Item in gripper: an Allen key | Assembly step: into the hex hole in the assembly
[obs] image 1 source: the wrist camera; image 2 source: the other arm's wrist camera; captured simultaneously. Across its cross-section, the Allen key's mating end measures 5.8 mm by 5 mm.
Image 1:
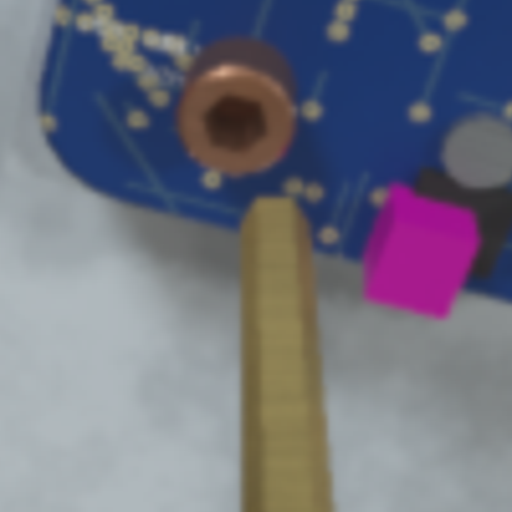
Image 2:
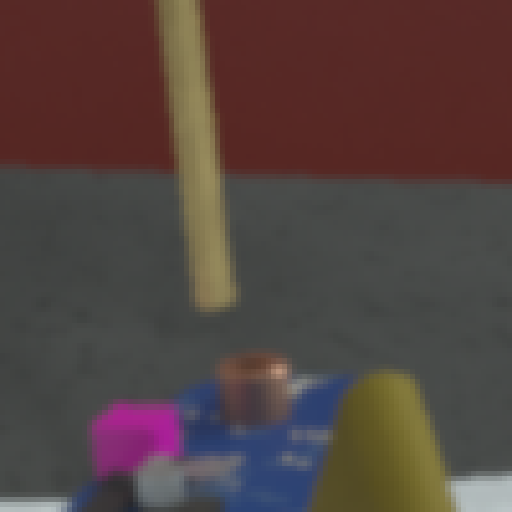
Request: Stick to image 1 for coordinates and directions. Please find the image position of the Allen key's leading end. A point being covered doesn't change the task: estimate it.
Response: (274, 222)

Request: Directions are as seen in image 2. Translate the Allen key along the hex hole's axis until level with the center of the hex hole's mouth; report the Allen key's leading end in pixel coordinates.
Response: (222, 375)

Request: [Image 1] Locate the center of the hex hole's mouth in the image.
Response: (235, 123)

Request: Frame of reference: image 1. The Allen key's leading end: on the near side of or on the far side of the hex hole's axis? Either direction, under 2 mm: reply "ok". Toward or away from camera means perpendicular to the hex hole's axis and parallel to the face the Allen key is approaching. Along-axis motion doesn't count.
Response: Far side

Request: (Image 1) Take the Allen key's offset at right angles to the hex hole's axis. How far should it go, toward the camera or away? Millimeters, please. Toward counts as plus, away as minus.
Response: +3.8 mm

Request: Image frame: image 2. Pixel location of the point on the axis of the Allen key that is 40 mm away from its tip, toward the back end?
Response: (180, 24)

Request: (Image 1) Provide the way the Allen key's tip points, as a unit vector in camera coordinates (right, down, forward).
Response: [-0.07, -0.58, 0.81]

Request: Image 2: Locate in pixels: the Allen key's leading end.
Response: (215, 304)

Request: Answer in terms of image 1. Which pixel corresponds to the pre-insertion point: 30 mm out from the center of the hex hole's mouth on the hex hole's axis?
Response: (212, 306)

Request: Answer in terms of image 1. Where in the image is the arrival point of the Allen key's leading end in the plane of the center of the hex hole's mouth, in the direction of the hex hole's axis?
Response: (278, 165)

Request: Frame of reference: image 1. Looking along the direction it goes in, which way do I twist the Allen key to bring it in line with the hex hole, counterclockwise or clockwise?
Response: Twist it 16° clockwise.

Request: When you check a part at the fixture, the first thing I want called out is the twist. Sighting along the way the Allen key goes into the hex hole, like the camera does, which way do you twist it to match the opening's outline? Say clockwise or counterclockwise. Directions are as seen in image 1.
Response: clockwise

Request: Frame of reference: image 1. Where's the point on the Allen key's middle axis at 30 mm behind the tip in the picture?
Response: (285, 451)

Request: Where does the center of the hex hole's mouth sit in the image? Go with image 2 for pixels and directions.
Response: (251, 364)

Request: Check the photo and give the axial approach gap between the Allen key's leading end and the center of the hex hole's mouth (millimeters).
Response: 10.5 mm

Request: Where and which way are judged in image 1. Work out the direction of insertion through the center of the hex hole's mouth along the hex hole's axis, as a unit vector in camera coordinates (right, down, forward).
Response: [-0.02, -0.57, 0.82]

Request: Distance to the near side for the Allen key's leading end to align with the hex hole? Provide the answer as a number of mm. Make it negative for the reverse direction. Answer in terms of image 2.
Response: -3.5

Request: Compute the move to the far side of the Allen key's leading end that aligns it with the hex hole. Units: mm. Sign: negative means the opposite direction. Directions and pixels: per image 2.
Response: 3.5

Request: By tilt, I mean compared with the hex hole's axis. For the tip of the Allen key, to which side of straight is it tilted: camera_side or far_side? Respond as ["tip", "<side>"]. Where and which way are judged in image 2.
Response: ["tip", "far_side"]

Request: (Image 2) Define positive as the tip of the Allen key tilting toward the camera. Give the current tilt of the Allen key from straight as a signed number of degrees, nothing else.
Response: -3
